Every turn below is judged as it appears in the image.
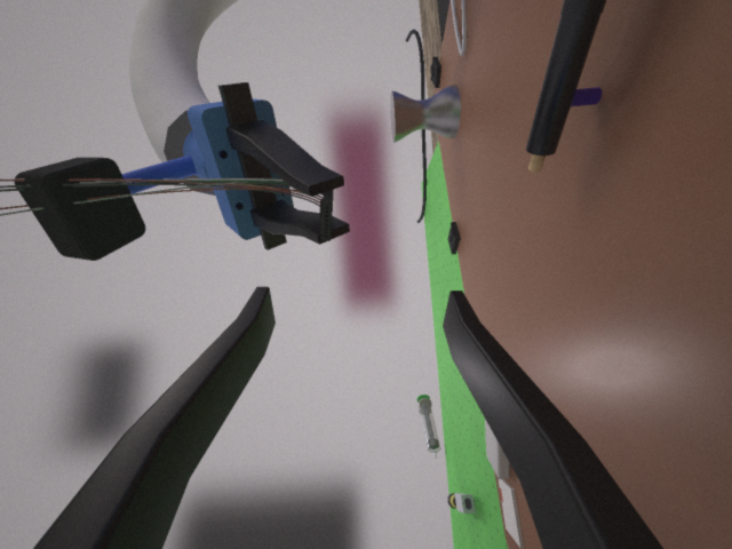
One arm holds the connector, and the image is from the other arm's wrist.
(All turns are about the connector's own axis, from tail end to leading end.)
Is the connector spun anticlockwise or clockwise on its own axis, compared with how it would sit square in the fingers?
clockwise
